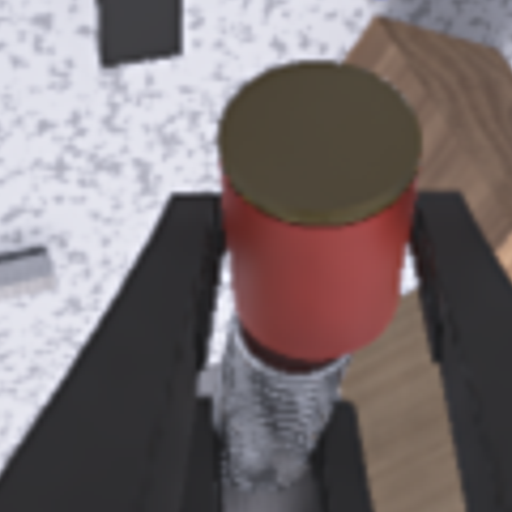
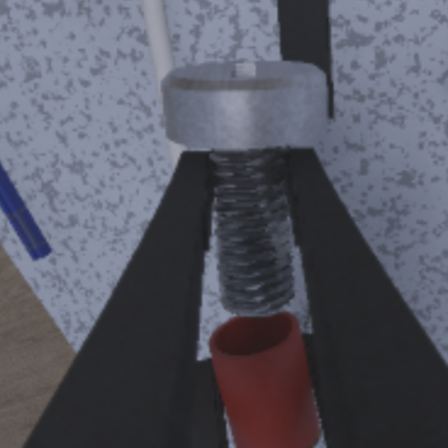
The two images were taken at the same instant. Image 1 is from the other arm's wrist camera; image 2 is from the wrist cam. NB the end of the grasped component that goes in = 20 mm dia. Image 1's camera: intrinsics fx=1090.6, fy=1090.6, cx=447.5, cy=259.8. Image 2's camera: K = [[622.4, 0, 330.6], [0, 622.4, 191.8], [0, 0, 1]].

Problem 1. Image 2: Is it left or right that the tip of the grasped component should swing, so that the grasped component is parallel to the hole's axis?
Right
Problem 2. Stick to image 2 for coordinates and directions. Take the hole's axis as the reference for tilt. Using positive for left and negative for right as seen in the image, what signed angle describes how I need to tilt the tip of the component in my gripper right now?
-8°
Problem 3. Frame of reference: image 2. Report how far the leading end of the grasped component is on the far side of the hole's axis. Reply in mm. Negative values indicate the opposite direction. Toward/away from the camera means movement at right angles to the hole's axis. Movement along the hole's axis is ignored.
-1.1
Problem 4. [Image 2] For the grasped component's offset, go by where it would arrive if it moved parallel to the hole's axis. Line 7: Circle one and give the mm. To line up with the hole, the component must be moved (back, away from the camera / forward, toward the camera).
Back, away from the camera, 1.1 mm
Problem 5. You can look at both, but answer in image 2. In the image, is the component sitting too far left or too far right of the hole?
Right
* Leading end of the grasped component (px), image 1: (295, 322)
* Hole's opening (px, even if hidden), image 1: (316, 284)
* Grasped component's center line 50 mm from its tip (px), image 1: (257, 455)
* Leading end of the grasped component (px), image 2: (258, 300)
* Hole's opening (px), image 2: (253, 332)
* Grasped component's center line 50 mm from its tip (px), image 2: (246, 110)
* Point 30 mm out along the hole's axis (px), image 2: (229, 229)
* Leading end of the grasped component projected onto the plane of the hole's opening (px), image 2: (265, 331)
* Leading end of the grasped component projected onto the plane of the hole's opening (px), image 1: (295, 290)
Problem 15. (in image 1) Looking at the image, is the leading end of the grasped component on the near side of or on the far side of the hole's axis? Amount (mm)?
Near side, 1.0 mm
